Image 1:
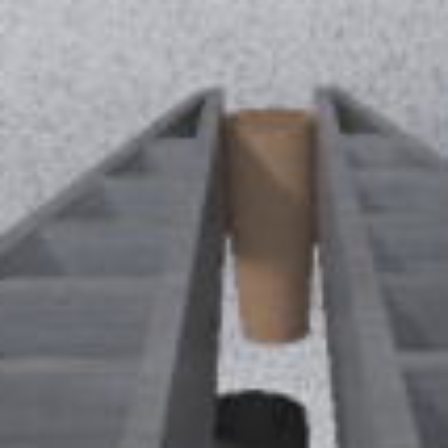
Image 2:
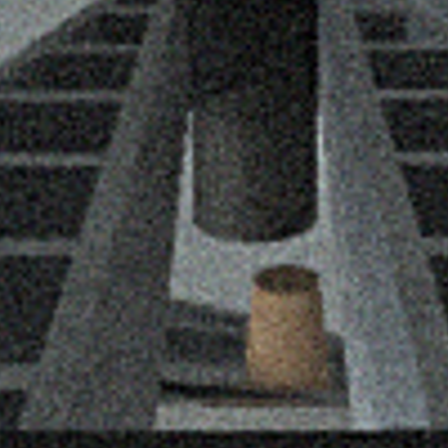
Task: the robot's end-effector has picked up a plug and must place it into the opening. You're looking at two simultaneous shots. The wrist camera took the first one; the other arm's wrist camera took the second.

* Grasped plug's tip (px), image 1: [275, 331]
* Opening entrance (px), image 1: [247, 417]
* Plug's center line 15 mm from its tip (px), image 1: [271, 223]
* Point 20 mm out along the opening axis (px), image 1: [241, 274]
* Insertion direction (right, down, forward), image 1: [0.04, 0.96, 0.29]
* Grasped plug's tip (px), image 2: [286, 279]
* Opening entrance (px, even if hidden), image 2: [254, 217]
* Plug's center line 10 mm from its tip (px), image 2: [287, 347]
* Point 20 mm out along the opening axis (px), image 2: [256, 358]
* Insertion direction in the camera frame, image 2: [-0.01, -0.96, -0.28]
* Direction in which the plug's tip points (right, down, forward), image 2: [-0.02, -0.96, -0.28]
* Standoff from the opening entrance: 10.3 mm
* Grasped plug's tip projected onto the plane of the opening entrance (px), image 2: [286, 206]
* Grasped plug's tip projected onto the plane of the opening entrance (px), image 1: [278, 403]
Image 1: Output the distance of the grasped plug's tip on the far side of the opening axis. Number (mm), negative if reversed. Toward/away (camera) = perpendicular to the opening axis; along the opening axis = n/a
3.7
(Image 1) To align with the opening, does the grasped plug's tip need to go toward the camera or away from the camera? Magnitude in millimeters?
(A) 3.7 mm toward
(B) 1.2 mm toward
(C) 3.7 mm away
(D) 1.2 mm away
A
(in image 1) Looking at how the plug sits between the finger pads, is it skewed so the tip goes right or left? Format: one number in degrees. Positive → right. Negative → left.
1
